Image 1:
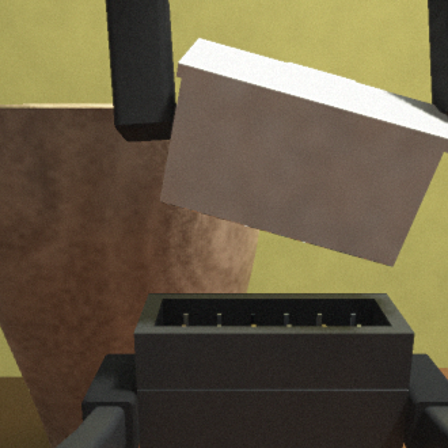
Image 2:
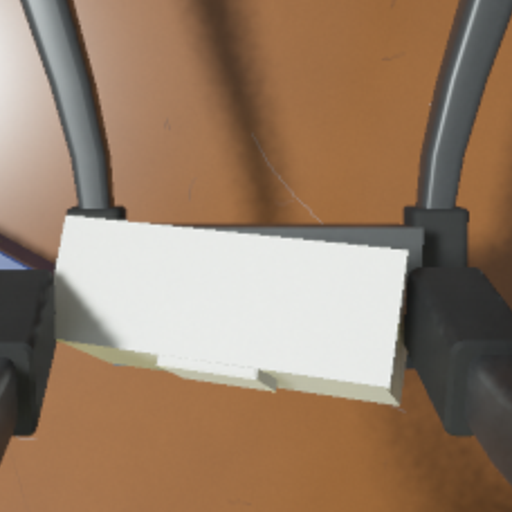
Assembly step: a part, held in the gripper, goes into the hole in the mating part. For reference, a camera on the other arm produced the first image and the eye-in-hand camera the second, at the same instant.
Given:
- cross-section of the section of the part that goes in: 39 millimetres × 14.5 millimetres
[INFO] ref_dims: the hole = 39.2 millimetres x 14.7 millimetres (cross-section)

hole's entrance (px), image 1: (270,311)
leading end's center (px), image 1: (280,215)
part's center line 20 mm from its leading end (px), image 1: (315,100)
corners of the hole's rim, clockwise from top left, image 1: (162,298), (374,298), (392,326), (153,326)
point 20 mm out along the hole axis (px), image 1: (273,196)
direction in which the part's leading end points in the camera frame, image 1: [-0.22, 0.77, 0.59]
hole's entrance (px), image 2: (265,297)
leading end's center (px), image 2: (257,329)
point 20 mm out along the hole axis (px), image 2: (269,312)
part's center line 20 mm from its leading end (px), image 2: (222,299)
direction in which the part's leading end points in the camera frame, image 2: [0.29, 0.24, 0.93]
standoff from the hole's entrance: 16 mm
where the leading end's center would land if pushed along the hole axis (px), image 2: (255,315)
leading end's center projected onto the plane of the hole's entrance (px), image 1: (278,306)
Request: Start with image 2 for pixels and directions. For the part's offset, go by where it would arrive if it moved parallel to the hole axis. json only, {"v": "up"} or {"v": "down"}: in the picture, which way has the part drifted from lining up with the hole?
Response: {"v": "down"}
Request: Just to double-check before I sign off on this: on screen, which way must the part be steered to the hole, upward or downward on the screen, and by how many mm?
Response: Upward, 3 mm
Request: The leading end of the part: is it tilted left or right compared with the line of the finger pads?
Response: right
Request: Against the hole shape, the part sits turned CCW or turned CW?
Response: CW
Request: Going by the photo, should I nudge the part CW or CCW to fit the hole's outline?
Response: Nudge it 7° CCW.
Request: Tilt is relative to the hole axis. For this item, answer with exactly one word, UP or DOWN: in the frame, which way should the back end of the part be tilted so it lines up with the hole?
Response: DOWN
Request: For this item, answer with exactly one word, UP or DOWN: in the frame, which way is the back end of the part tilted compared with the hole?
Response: UP
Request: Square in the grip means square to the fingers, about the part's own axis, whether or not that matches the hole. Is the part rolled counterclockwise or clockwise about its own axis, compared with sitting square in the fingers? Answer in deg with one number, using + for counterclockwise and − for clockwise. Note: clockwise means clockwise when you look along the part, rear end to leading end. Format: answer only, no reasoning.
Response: -10
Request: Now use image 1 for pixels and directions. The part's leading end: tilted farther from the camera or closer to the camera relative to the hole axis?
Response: farther
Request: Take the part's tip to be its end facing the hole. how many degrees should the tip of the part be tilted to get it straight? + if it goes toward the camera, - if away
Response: +16°
